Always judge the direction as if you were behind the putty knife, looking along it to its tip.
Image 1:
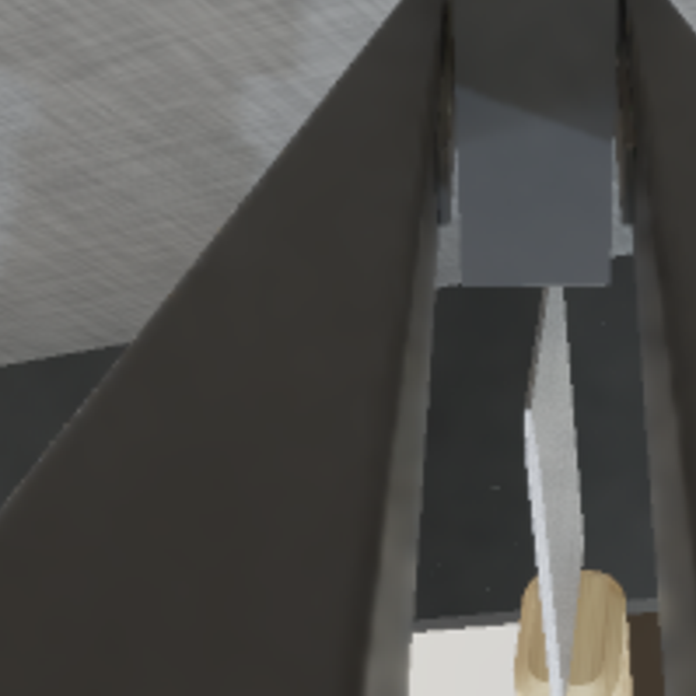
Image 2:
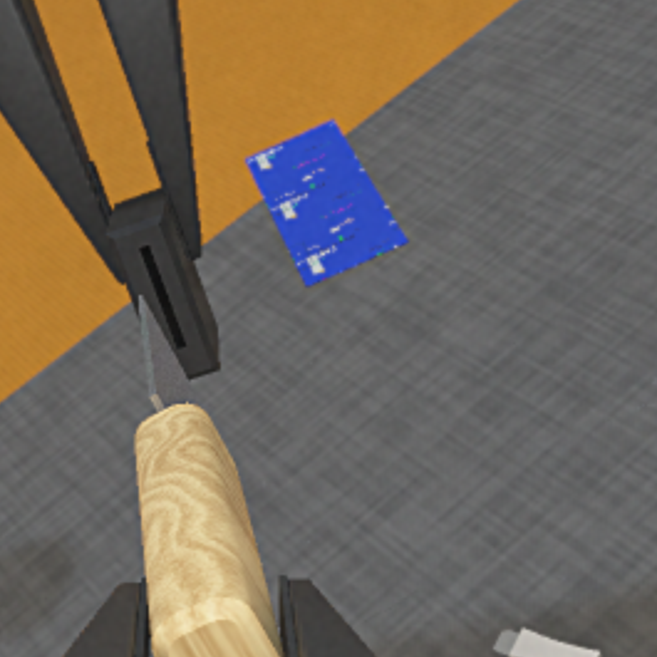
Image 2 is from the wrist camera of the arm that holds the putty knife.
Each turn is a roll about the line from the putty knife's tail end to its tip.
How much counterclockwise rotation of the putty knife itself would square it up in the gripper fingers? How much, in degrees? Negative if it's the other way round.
-25
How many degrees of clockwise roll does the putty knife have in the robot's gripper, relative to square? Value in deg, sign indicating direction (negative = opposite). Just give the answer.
-25
